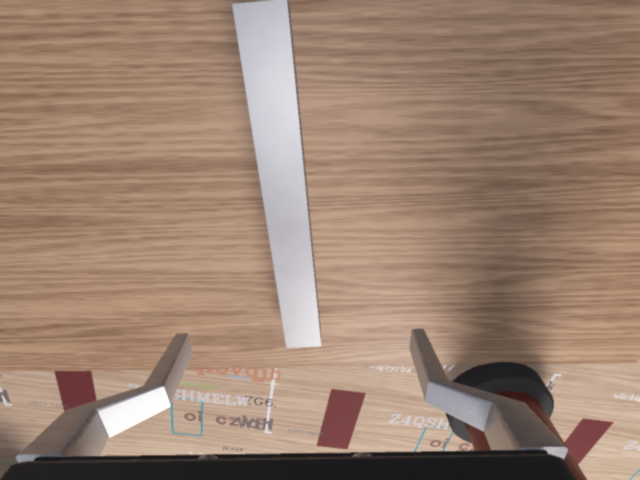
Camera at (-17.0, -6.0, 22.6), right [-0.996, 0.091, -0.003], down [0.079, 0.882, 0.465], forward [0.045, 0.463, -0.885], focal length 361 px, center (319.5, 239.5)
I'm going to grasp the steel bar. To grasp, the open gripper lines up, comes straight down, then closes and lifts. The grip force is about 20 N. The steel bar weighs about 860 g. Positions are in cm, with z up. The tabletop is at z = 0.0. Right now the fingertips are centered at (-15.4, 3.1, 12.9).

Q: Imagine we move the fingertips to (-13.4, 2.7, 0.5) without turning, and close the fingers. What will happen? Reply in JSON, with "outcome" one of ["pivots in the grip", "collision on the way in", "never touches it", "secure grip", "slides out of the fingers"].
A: {"outcome": "secure grip"}

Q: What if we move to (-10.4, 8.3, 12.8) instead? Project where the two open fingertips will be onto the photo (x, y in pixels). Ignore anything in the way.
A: (107, 438) and (288, 435)

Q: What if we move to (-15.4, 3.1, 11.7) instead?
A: (199, 322) and (403, 318)

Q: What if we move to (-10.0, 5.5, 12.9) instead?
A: (72, 398) and (270, 395)

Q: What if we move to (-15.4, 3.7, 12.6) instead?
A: (196, 349) and (408, 345)

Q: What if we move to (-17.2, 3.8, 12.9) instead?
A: (242, 354) and (459, 350)

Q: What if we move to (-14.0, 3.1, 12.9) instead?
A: (151, 346) and (369, 342)

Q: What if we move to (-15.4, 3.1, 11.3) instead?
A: (202, 315) and (401, 311)
